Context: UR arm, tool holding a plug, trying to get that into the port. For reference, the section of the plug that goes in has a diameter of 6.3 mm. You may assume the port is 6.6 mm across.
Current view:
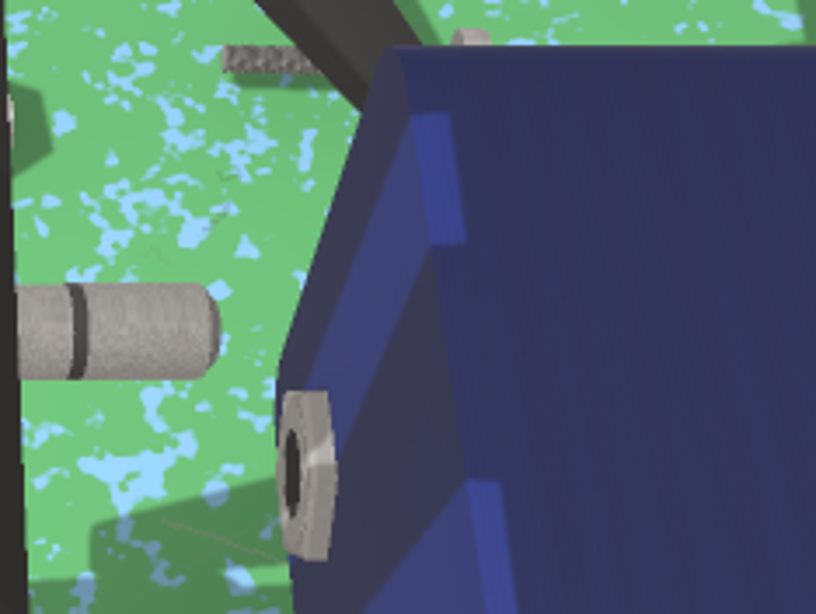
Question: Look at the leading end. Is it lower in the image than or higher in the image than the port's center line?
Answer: Higher
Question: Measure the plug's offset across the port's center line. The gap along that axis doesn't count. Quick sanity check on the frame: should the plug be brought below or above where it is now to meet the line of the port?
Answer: Below
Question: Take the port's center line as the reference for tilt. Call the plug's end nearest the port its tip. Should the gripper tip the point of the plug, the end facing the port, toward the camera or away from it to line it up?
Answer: Toward the camera
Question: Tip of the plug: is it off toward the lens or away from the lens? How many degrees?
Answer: Away from the lens, 7°
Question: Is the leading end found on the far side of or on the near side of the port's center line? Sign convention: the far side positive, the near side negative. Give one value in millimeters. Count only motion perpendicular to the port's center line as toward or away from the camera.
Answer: -16.2
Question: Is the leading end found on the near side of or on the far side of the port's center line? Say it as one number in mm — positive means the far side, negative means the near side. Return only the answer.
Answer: -16.2
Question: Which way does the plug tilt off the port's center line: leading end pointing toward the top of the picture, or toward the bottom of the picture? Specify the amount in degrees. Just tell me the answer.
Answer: 1 deg up
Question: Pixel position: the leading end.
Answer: [211, 331]
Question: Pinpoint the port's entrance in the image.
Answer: [292, 473]
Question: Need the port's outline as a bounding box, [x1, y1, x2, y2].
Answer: [283, 428, 301, 519]
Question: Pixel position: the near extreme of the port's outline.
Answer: [301, 475]
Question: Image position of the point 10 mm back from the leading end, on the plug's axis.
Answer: [63, 332]
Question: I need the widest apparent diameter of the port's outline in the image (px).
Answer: 90
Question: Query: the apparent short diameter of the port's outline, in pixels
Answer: 18
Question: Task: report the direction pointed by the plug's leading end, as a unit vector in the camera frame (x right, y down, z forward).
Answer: [0.99, -0.01, 0.12]
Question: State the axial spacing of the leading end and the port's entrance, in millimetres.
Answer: 8.5
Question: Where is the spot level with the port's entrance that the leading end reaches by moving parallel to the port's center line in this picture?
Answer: [340, 331]
